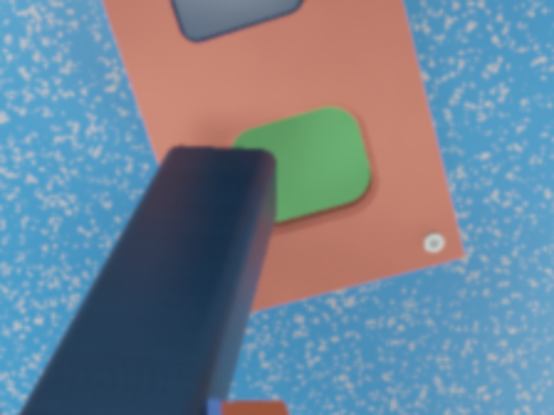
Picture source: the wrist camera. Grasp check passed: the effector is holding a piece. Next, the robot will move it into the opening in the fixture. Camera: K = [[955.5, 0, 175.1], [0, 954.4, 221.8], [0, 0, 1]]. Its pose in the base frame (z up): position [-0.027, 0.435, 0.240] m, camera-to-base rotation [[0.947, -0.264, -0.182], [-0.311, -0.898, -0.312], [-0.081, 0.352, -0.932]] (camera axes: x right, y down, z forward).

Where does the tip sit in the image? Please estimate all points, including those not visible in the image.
(221, 184)

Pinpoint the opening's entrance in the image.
(300, 170)

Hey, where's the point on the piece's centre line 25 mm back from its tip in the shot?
(193, 252)

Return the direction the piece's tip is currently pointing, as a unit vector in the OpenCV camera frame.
[0.21, -0.45, 0.87]

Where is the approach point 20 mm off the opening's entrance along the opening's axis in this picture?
(305, 203)

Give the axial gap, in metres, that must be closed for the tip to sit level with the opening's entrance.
0.0289 m

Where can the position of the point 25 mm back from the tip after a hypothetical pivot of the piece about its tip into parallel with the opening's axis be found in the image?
(215, 236)

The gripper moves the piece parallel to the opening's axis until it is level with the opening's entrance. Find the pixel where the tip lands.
(226, 139)

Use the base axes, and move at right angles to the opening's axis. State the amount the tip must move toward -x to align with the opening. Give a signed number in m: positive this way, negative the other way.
-0.0125

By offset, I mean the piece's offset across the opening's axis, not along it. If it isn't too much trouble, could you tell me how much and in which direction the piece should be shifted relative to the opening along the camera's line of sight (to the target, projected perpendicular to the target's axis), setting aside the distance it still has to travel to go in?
6.9 mm away from the camera

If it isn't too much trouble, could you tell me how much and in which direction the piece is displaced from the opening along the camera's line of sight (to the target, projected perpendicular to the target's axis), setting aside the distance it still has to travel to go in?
6.9 mm toward the camera

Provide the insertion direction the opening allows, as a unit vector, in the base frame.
[0.00, 0.00, -1.00]

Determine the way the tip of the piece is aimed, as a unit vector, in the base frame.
[0.16, 0.07, -0.98]

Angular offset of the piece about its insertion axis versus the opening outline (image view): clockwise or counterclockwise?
clockwise

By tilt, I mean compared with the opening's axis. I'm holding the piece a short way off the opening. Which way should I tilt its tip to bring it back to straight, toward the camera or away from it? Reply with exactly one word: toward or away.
away

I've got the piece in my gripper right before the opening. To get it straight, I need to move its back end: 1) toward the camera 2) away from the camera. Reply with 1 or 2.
1

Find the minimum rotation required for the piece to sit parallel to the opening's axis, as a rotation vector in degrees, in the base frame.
[-4, 9, 0]

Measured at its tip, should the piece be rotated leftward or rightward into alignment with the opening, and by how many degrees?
Leftward, 8°

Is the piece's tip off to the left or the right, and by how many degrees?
The right, 8°

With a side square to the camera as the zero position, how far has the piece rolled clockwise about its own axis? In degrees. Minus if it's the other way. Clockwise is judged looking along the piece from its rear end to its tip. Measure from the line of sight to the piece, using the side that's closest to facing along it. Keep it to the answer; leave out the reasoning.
-21

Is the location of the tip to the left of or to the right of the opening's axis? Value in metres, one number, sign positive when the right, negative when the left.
-0.0149

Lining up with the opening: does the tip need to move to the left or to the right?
Right

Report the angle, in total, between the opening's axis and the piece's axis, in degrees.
10
